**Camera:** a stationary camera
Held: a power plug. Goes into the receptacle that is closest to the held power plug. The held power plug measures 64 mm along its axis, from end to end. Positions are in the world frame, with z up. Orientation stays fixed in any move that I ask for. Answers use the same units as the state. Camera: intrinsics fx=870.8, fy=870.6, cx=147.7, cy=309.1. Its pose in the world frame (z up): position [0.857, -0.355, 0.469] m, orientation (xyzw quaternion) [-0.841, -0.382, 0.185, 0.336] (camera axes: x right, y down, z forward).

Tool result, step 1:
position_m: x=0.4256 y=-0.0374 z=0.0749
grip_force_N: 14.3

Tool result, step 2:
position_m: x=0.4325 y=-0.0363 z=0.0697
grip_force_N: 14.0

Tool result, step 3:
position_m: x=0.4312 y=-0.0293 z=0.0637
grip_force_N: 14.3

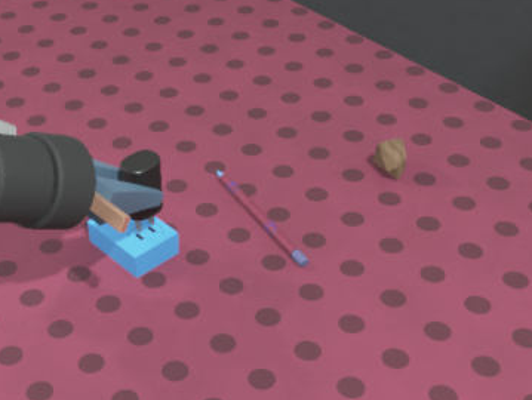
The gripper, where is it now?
x=0.4312 y=-0.0293 z=0.0637
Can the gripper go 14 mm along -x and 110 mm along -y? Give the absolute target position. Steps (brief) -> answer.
Now at x=0.4312 y=-0.0293 z=0.0637
Move by x=-0.0140 y=-0.1100 z=0.0000
x: 0.4312 - 0.0140 = 0.4172
y: -0.0293 - 0.1100 = -0.1393
z: 0.0637 + 0.0000 = 0.0637
So: x=0.4172 y=-0.1393 z=0.0637
